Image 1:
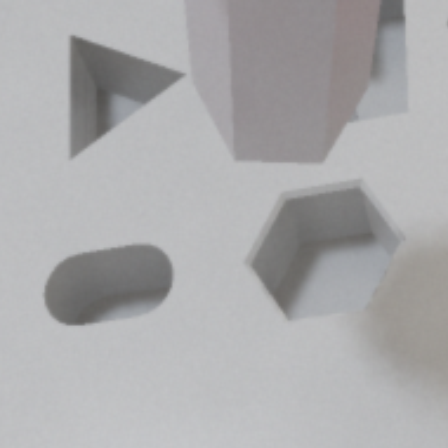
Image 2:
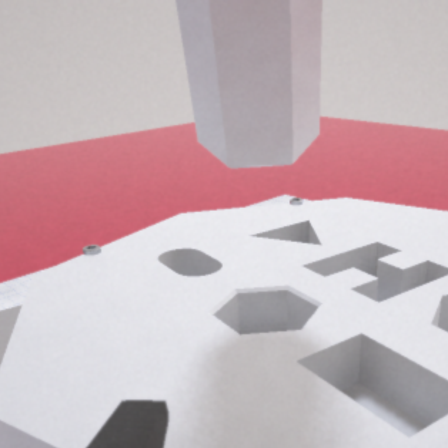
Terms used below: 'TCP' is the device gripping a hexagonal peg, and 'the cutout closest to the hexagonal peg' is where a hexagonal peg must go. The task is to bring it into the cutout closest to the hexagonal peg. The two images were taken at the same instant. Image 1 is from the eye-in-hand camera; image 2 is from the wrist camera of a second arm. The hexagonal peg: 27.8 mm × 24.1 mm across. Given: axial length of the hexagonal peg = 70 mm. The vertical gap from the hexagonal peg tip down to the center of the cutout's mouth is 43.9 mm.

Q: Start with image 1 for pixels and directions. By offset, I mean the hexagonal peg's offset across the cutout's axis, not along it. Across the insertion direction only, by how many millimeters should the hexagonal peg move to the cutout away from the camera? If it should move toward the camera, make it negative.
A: +1 mm
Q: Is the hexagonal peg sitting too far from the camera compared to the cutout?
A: No
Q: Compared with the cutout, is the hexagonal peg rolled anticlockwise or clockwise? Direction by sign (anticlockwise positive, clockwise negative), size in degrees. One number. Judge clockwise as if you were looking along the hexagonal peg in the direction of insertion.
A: -4
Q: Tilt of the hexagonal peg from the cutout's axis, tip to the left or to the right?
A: Left
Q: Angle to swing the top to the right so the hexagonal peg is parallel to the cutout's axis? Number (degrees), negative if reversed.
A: -10
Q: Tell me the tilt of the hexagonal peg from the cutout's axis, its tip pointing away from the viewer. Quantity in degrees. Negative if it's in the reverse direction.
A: 14
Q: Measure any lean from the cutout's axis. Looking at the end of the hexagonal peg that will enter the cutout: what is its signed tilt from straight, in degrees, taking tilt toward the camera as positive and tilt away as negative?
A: -14°
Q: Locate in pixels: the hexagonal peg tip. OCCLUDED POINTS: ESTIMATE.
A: (280, 88)
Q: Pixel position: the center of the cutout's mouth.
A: (323, 250)
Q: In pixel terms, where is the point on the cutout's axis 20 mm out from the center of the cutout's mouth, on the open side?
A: (301, 182)
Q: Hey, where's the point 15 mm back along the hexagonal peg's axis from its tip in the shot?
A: (281, 30)
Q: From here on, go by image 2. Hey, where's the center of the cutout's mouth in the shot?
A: (266, 307)
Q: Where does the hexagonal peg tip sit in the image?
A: (259, 141)
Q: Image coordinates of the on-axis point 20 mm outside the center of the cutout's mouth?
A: (263, 238)
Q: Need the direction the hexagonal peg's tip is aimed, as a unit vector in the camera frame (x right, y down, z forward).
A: [0.03, 0.66, 0.75]
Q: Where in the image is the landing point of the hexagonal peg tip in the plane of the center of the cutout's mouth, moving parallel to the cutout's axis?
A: (266, 311)
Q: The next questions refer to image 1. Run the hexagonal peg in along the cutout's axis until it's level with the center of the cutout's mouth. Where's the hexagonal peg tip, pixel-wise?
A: (332, 254)
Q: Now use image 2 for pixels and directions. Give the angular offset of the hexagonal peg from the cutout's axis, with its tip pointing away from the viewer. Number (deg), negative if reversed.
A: 17
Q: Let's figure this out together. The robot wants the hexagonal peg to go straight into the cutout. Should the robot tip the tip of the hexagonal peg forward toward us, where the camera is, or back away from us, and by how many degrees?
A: Forward toward us, 17 degrees.
